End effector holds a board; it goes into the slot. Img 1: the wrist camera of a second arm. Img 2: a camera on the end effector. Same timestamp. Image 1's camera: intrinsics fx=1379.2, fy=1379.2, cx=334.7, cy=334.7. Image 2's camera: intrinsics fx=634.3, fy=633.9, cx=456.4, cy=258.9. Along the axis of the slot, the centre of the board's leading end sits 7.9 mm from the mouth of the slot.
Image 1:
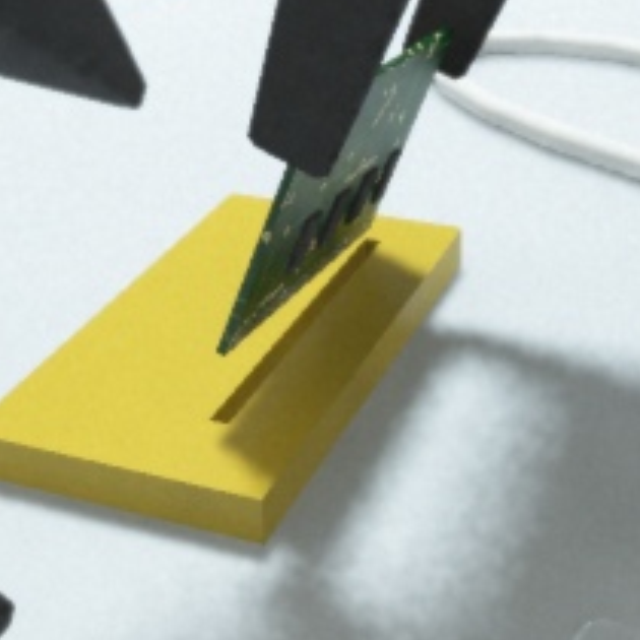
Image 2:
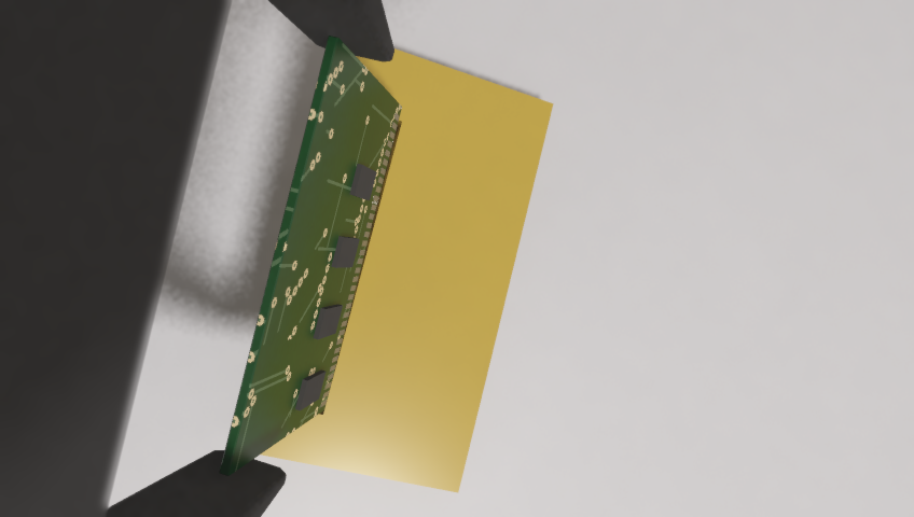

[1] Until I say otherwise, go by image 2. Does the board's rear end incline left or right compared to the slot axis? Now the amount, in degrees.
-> 21° left
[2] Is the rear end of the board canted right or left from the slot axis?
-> left
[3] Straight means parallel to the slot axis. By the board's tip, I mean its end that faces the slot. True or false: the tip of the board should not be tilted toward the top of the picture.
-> True
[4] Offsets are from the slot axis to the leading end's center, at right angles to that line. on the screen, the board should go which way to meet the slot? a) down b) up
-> a
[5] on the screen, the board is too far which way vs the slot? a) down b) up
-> b
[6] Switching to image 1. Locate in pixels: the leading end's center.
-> (301, 283)
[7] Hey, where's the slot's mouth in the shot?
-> (304, 320)
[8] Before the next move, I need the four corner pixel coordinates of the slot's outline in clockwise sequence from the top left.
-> (365, 238), (381, 240), (228, 424), (208, 420)
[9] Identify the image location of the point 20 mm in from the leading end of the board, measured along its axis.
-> (340, 187)
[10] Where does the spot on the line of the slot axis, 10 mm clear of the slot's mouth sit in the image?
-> (302, 271)
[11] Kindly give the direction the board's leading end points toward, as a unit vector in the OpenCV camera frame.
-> [-0.35, 0.81, 0.48]
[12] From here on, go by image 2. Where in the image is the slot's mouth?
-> (356, 262)
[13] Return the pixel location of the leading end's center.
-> (359, 258)
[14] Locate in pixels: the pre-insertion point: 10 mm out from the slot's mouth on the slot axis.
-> (360, 261)
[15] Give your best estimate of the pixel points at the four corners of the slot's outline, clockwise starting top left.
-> (388, 116), (402, 121), (323, 414), (307, 411)
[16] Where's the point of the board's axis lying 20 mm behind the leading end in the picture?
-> (329, 258)
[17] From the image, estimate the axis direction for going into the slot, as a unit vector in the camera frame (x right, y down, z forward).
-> [-0.24, 0.04, 0.97]
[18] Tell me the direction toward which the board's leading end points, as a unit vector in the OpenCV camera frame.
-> [0.13, 0.00, 0.99]
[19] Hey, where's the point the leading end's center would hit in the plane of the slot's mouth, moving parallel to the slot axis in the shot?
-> (356, 260)
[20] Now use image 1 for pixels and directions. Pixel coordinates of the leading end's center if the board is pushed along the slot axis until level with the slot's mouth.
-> (303, 322)
